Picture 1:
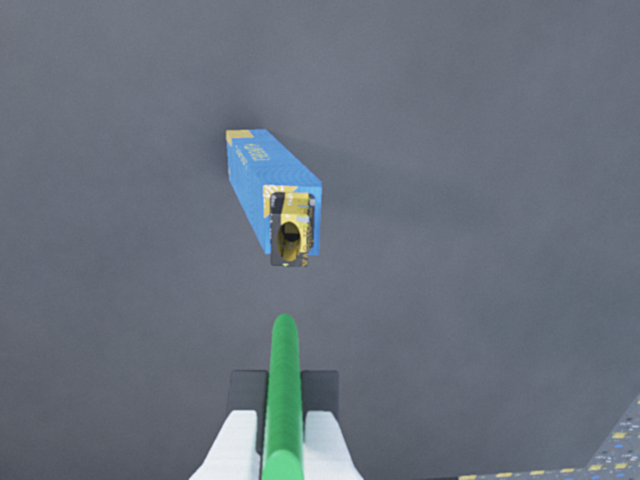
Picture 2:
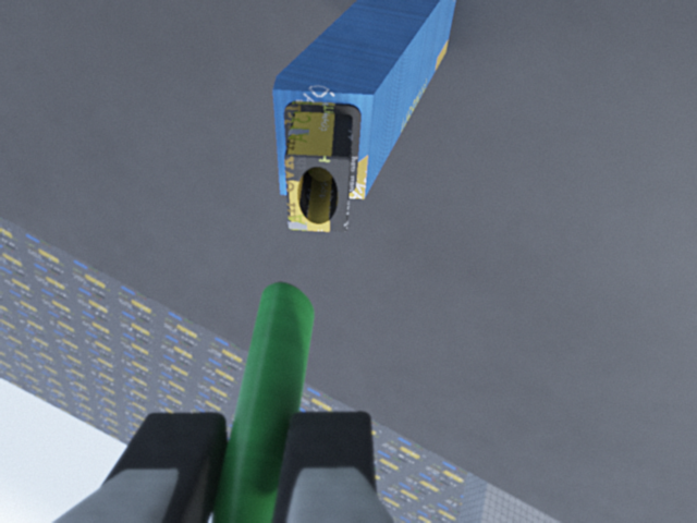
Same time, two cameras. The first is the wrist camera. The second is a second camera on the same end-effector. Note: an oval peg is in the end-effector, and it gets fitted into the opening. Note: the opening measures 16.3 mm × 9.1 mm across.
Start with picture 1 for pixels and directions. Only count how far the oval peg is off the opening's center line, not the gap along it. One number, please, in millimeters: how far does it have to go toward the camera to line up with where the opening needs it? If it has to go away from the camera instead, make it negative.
+11.5 mm
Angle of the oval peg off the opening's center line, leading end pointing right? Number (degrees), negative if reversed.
-3
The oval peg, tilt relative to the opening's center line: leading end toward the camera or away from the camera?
Away
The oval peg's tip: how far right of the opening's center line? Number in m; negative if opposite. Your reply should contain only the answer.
+0.0029
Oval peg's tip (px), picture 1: (285, 335)
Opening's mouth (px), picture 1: (289, 241)
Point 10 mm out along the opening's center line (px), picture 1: (287, 254)
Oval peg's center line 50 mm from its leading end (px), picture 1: (283, 464)
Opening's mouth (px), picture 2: (317, 197)
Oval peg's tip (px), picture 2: (288, 306)
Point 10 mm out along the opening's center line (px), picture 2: (314, 228)
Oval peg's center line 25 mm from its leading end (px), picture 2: (252, 496)
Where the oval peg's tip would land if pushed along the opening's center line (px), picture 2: (309, 151)
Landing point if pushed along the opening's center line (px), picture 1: (293, 269)
